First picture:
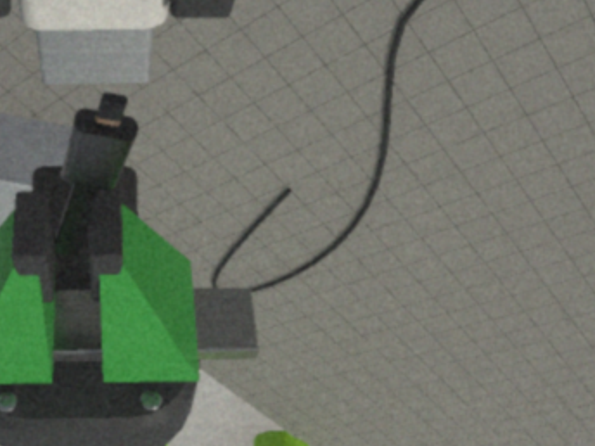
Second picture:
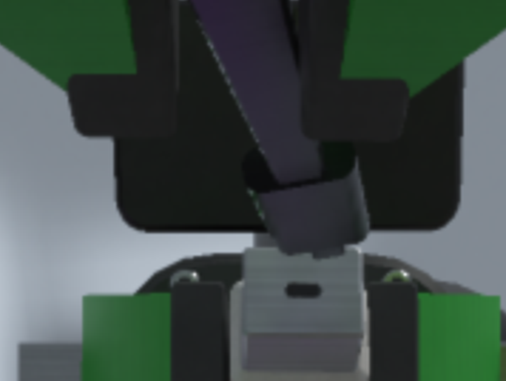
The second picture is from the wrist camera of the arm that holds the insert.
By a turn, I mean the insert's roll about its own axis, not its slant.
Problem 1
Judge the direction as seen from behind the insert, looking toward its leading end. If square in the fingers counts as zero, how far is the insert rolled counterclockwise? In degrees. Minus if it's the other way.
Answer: 8
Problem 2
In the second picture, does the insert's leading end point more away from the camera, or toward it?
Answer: away
